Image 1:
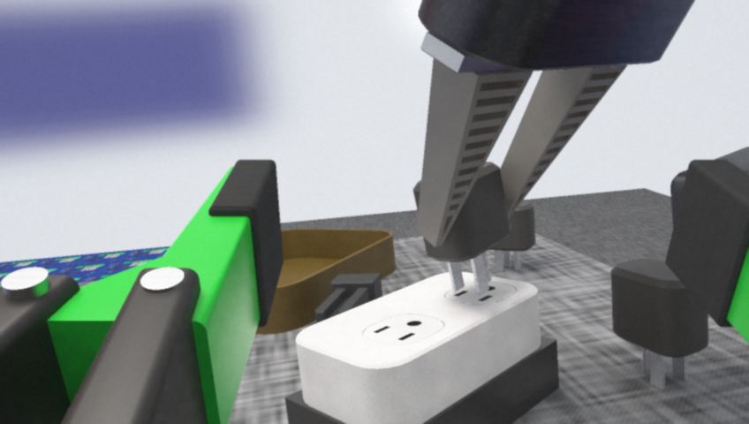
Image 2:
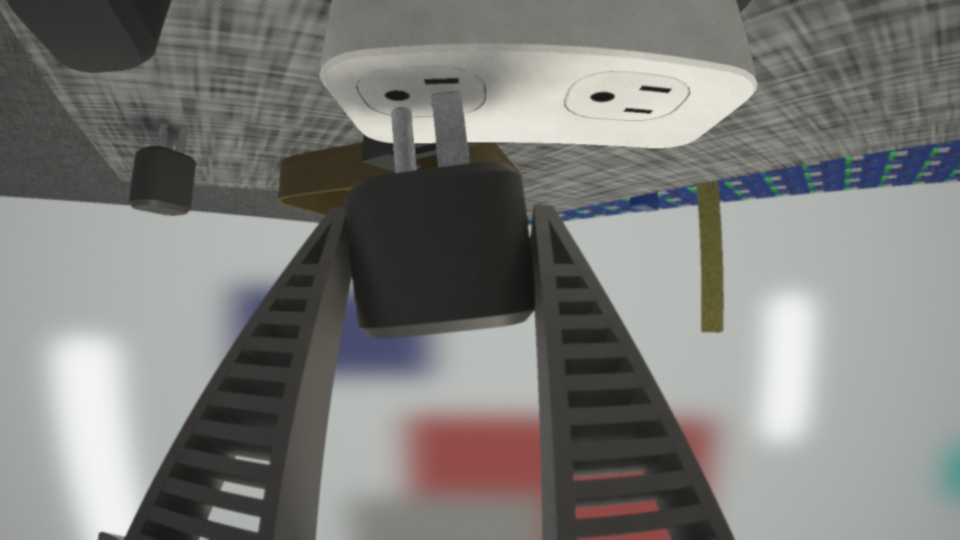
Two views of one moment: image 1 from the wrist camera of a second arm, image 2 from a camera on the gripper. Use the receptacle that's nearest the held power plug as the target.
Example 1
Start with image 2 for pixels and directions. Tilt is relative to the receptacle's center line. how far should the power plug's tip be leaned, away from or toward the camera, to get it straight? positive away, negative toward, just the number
+2°
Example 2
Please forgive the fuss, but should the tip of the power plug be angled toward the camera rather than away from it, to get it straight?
No
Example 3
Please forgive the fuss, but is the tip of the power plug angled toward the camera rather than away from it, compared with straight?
Yes
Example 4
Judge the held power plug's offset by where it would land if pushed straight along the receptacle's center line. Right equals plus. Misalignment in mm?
1.0 mm
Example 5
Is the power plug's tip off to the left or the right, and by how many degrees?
The left, 7°
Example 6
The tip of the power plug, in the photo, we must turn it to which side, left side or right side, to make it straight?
right
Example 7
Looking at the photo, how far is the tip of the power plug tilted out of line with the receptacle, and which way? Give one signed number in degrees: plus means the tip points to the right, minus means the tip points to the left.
-7°
